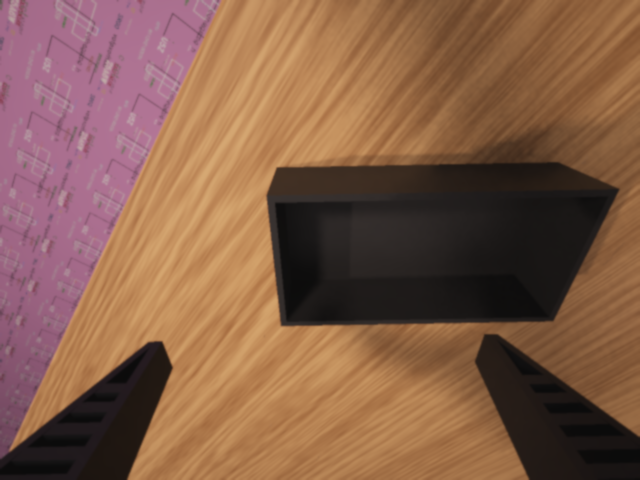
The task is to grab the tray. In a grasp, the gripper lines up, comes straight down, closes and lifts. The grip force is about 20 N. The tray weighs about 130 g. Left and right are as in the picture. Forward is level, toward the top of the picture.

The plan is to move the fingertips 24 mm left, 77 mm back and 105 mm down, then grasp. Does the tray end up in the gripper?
No

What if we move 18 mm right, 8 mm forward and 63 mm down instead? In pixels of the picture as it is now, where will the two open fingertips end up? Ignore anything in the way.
[257, 232] and [461, 228]
